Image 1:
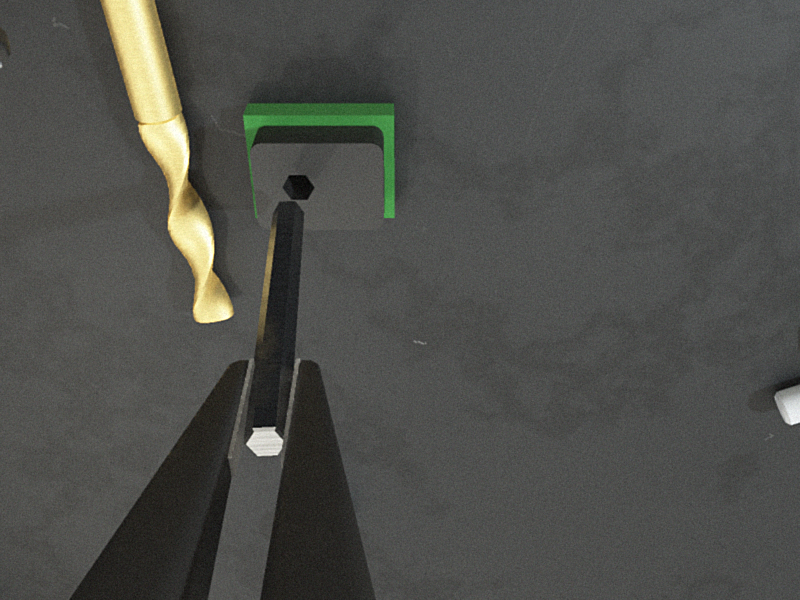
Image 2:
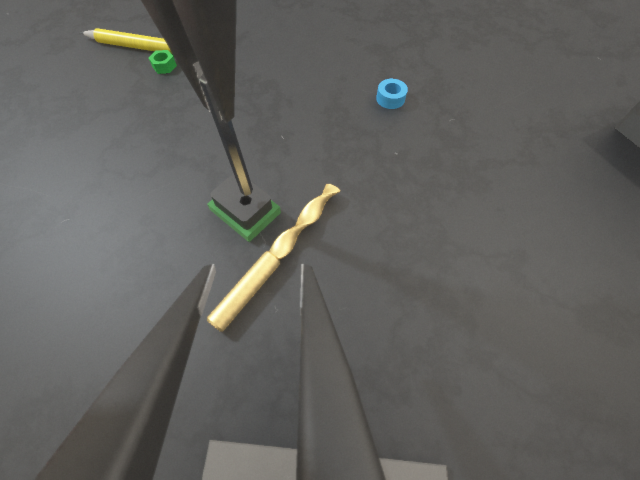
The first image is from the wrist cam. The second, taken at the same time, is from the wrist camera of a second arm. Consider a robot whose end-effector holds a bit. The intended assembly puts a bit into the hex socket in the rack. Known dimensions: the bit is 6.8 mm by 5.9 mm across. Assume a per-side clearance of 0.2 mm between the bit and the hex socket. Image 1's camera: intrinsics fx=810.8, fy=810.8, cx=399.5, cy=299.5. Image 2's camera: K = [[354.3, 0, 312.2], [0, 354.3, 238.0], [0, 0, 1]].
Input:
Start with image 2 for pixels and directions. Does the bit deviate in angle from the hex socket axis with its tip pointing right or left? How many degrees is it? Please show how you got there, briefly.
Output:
Tip at (247, 191)
30 mm back along its center line: (233, 150)
If it were straight, that would be at (235, 152)
The difference has a component of 2.0 px left
At about 2.19 px/mm, that's 2.0 / 2.19 = 0.9 mm
Its rear end leans asin(0.9 / 30) = 2° that way, so its tip points right
So: 2° right
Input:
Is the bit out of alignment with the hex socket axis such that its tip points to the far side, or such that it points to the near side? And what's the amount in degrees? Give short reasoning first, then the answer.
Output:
If it were straight, the bit would be seen about 37° from end-on
It's seen about 40° from end-on
Its rear end leans 40 - 37 = 3° to the far side, so its tip points to the near side
So: 3° to the near side
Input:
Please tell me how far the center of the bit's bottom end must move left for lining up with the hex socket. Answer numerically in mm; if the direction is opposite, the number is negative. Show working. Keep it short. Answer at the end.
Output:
Tip at (247, 191), hex socket at (245, 200)
Gap along the axis ≈ 8.1 mm
Pushed straight in, it lands at (249, 199)
Its miss has a component of 3.9 px right
Scale that way ≈ 1.82 px/mm
Offset = 3.9 / 1.82 = 2.1 mm
So: 2.1
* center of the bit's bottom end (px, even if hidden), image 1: (288, 212)
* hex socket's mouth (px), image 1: (298, 187)
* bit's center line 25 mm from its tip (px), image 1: (282, 278)
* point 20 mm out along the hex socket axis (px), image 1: (288, 234)
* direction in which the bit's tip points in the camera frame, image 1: [-0.06, -0.59, 0.80]
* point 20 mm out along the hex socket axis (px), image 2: (238, 177)
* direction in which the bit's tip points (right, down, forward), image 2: [0.05, 0.51, 0.86]
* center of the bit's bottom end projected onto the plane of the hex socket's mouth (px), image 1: (292, 194)
